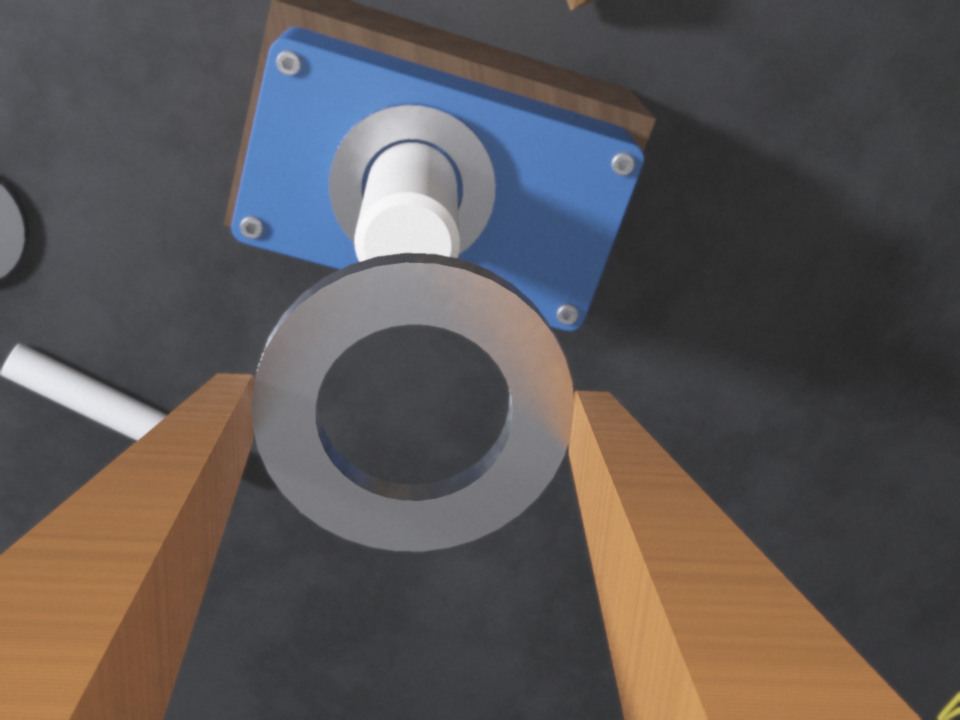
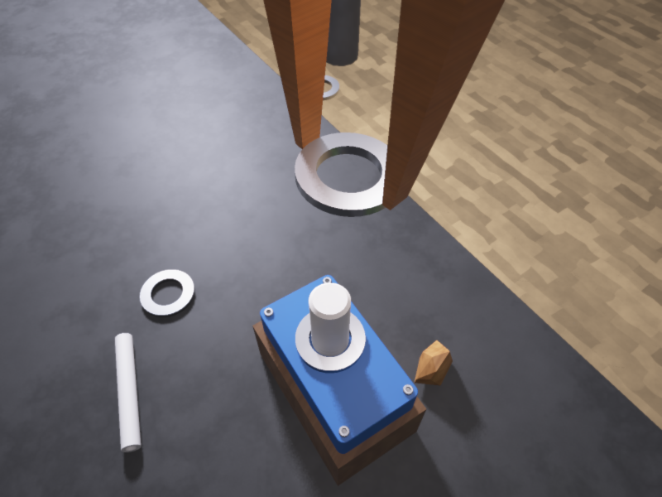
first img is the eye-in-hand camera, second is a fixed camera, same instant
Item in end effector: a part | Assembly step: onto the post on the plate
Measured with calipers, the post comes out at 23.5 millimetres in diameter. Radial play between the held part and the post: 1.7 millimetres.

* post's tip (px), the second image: [329, 299]
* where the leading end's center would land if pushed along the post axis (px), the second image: [344, 293]
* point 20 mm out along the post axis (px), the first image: [404, 278]
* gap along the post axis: 90 mm
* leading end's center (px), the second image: [348, 176]
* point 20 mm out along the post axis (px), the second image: [329, 278]
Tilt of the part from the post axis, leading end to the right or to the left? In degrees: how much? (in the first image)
left, 1.8°
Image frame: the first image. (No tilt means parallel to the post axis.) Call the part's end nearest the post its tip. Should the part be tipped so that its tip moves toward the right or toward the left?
Its tip should move toward the right.
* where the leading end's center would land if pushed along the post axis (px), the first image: [423, 211]
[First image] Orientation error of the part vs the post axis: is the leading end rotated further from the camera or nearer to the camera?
further
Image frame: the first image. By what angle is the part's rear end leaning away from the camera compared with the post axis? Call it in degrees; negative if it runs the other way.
-1.8
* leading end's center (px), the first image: [414, 401]
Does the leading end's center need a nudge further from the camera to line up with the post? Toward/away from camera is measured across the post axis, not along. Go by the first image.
yes
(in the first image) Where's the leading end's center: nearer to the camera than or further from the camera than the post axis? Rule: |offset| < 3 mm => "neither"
nearer
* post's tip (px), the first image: [407, 246]
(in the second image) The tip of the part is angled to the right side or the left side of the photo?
It is angled to the left side.
